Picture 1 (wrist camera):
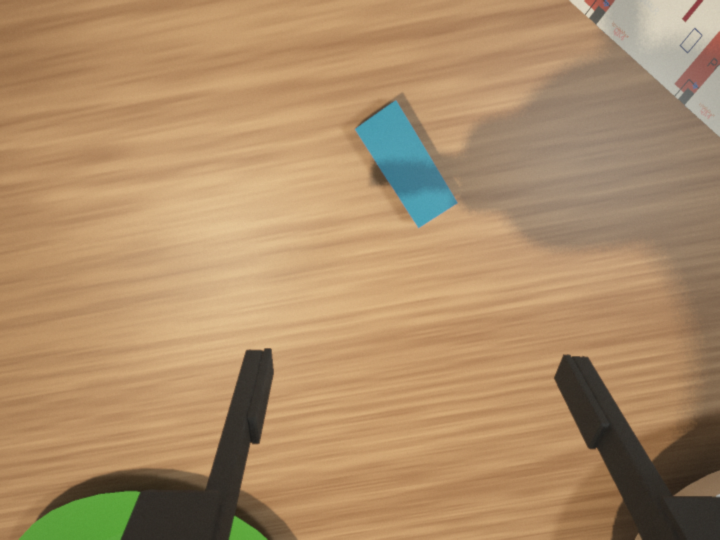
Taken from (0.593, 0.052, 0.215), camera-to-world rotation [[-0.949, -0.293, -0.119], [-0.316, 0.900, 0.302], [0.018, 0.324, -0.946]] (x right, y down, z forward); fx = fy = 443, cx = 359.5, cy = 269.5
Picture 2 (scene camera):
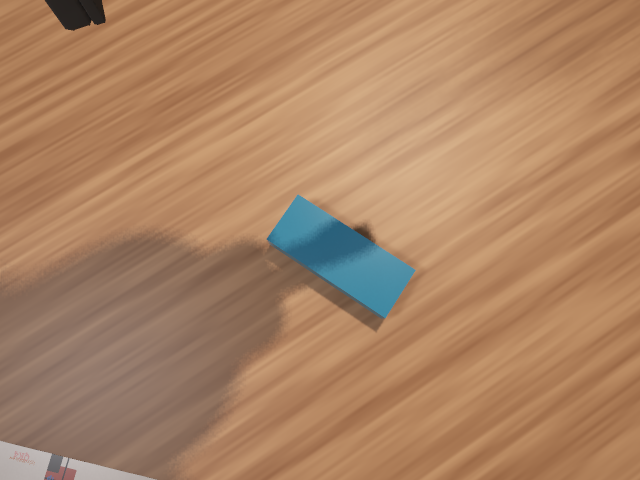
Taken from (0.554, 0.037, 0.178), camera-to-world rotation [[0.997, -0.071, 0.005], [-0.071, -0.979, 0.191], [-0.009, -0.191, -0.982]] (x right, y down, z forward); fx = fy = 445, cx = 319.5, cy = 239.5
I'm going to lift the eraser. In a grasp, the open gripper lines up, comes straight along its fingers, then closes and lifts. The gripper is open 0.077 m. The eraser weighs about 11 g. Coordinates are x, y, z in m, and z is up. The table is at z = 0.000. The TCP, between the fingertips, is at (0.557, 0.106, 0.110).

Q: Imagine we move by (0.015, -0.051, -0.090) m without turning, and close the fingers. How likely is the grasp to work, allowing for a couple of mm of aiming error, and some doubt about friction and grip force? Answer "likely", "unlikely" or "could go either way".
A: unlikely
